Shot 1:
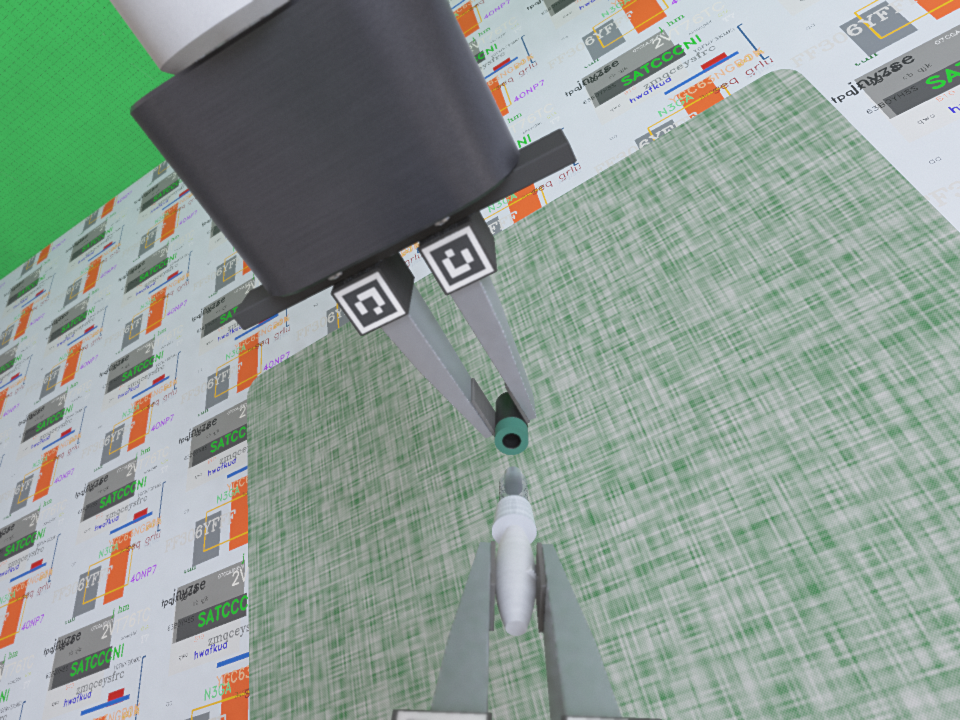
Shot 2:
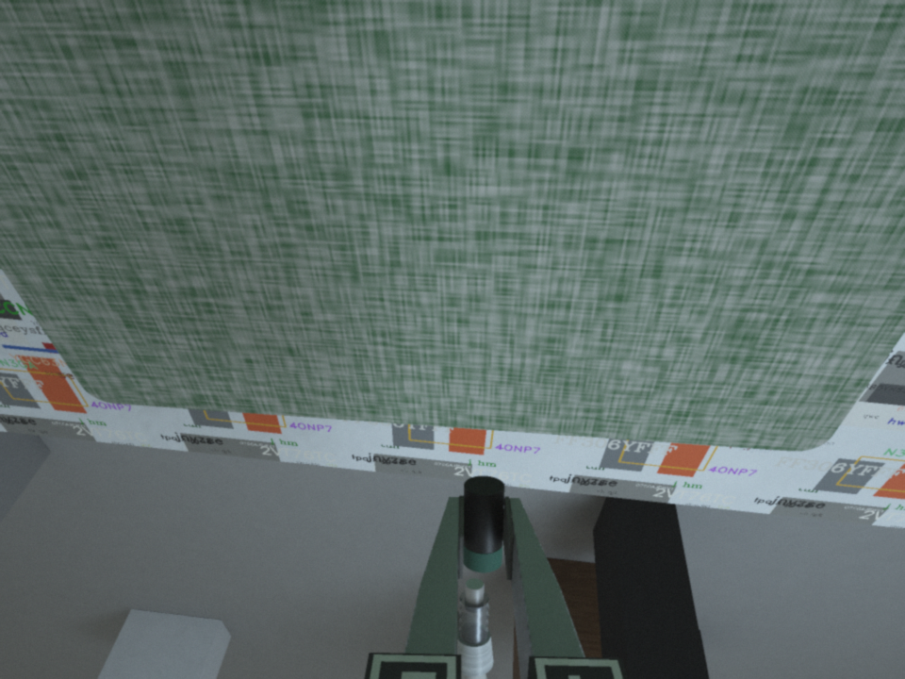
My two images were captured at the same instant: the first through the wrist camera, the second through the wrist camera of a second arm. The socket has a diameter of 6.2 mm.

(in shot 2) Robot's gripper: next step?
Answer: Shift the held piece 2 mm to the right and 5 mm toward the viewer. Then slide it straight in.
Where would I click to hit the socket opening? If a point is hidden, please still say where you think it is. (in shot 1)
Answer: (511, 441)
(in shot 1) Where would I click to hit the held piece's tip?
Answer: (513, 473)
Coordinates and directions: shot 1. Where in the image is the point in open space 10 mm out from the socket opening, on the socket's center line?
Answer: (512, 458)
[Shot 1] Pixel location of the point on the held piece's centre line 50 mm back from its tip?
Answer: (515, 593)
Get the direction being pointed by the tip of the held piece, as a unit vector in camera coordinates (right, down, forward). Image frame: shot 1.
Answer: [0.03, -0.45, 0.89]
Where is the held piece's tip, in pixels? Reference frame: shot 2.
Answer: (474, 583)
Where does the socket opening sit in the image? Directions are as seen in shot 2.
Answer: (482, 560)
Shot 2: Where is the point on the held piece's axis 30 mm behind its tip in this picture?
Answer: (472, 667)
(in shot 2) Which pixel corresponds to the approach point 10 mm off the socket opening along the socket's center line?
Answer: (481, 590)
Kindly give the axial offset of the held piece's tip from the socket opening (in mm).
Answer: 11 mm
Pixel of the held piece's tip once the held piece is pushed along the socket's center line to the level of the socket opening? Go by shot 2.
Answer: (475, 551)
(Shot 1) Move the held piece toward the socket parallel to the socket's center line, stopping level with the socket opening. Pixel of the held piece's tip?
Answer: (512, 453)
